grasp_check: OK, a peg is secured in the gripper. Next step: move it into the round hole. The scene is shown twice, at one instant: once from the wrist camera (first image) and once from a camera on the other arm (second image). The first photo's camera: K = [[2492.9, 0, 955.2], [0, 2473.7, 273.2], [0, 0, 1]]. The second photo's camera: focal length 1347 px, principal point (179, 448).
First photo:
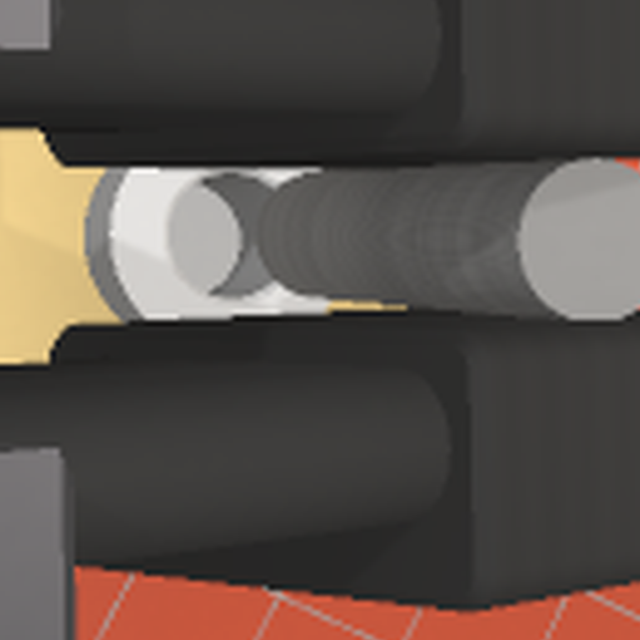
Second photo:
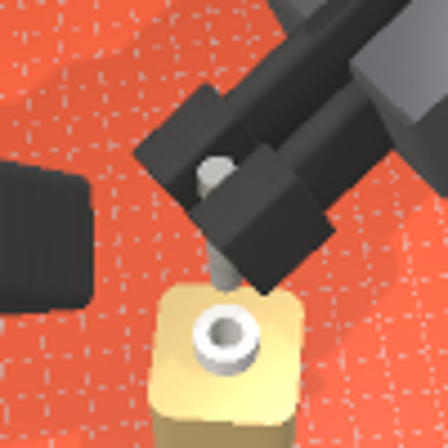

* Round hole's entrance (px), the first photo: (233, 235)
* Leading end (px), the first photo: (319, 234)
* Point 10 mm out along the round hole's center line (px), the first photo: (287, 229)
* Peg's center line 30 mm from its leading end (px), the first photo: (581, 240)
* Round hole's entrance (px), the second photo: (225, 332)
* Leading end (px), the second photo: (226, 278)
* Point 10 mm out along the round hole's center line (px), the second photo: (224, 305)
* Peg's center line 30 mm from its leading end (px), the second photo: (217, 176)
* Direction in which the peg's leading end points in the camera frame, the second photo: [0.08, 0.43, 0.90]
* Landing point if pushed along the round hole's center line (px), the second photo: (228, 328)
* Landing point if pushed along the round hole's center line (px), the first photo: (217, 243)
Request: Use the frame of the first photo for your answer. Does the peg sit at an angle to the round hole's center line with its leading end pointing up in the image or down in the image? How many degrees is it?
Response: Up, 2°
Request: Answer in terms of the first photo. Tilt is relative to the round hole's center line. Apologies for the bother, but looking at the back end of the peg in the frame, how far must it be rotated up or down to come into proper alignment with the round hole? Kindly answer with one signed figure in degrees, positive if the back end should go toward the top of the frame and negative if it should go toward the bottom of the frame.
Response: +2°
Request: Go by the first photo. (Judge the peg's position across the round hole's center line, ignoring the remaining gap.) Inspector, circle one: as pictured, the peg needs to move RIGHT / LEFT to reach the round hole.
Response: Right
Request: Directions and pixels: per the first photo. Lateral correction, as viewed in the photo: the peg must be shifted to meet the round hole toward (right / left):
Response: Right
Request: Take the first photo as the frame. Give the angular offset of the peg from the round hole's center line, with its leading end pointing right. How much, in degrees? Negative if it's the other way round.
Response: -1
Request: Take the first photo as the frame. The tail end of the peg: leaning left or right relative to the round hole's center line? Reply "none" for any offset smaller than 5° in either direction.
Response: none
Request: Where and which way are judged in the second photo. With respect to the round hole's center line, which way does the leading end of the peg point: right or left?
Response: Right
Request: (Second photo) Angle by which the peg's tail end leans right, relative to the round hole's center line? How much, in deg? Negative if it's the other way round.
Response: -2
